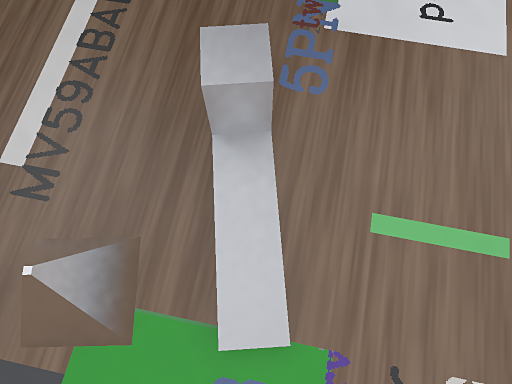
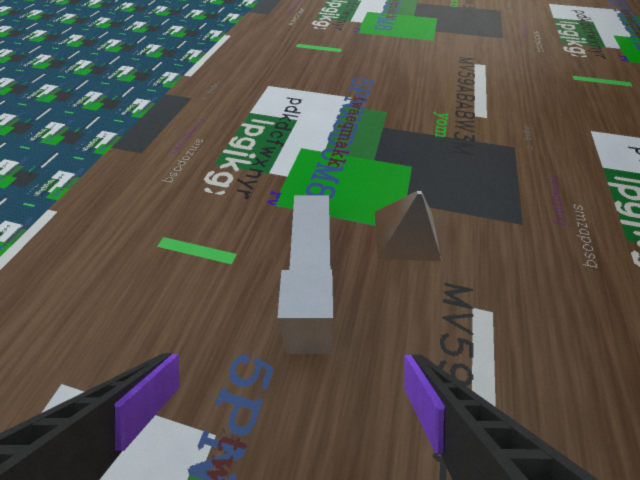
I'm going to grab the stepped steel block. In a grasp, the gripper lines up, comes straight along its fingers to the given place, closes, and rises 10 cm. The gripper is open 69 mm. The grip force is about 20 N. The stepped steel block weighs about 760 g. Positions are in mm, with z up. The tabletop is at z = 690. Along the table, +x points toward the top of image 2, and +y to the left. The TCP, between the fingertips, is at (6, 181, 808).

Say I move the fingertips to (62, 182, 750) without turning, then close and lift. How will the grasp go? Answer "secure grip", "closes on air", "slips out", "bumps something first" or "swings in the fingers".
closes on air

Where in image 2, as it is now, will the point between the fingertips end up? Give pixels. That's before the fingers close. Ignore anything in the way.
(303, 297)

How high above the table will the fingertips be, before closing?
60 mm
